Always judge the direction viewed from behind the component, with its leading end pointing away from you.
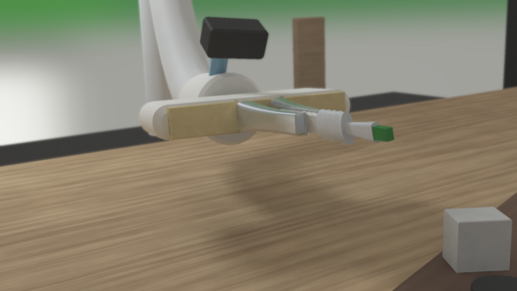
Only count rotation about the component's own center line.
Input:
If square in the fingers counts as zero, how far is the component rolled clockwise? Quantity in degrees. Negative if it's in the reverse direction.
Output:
8
